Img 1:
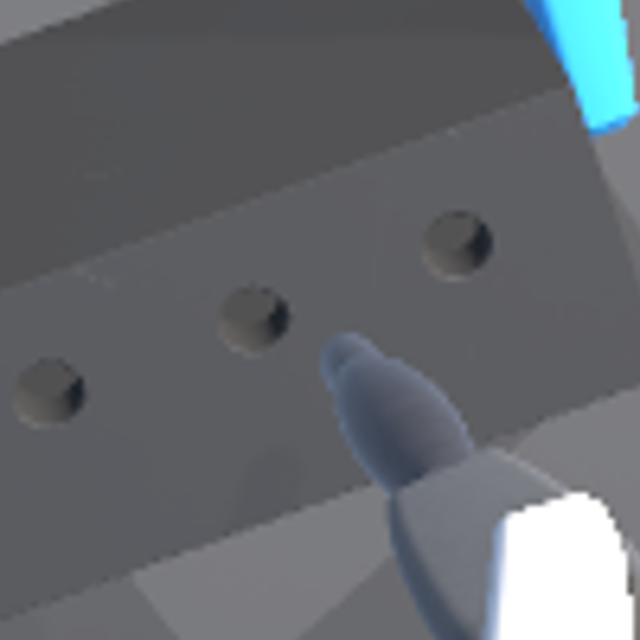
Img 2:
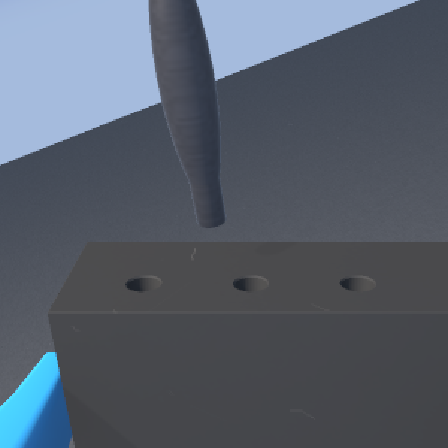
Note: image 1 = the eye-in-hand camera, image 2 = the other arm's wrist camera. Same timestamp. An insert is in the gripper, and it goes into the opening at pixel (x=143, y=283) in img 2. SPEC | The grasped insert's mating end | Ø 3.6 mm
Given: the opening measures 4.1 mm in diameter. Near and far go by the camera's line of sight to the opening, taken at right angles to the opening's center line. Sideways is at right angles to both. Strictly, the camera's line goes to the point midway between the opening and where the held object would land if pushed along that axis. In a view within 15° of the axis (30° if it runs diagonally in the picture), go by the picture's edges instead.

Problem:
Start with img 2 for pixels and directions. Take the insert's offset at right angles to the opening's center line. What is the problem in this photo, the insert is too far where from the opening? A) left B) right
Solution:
B
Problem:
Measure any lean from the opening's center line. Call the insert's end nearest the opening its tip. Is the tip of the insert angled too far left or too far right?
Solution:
Too far right
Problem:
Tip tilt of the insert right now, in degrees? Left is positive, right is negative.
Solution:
-7°
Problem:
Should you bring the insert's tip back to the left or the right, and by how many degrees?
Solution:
The left, 7°
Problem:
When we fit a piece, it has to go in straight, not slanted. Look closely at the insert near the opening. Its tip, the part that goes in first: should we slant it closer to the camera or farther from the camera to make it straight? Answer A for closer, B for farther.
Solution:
A
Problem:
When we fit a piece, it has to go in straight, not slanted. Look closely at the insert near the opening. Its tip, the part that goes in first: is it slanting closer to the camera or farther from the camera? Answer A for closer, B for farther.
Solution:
B
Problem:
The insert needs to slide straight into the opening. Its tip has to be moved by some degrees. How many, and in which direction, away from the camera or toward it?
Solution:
4 degrees, toward the camera.
